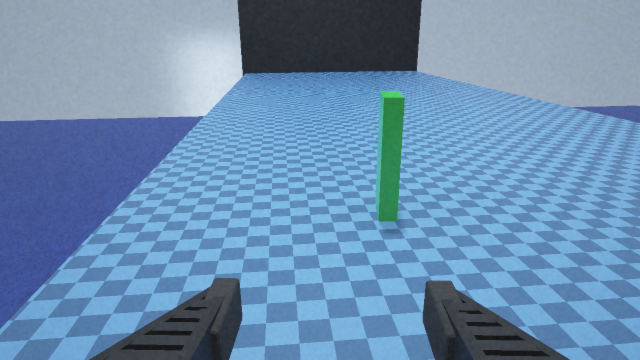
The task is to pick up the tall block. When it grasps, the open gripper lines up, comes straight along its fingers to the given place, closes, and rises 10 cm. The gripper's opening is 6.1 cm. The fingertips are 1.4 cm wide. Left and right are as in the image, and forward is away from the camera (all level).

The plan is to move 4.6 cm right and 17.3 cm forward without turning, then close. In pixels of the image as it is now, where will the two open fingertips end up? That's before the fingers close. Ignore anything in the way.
[346, 156] and [428, 157]

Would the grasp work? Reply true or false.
true

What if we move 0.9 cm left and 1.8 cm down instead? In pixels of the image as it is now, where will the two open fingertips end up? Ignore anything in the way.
[218, 343] and [392, 346]

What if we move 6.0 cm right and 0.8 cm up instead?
[421, 277] and [609, 279]
